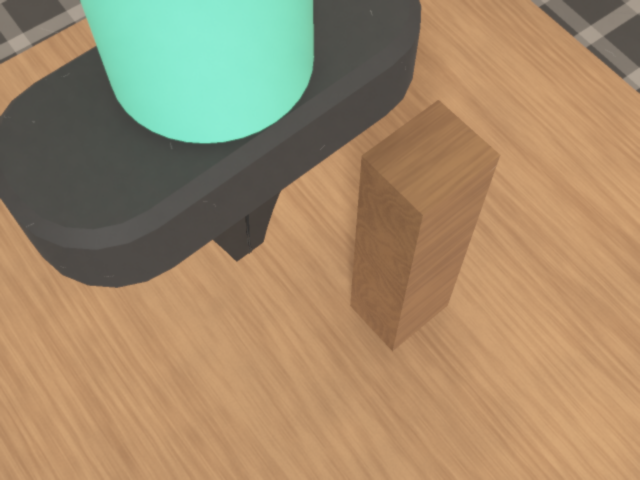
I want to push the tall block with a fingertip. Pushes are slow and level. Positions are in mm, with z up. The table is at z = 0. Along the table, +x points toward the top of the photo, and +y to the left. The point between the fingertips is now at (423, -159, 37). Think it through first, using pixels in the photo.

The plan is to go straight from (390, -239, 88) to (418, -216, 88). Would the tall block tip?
Center of mass: (412, 243)
Path: (504, 271) to (418, 189)
The push is 88 mm up, and the edge of the base is 12 mm past the center of mass.
Tipping takes table friction over about 0.1, and most tables have more.
Answer: Yes
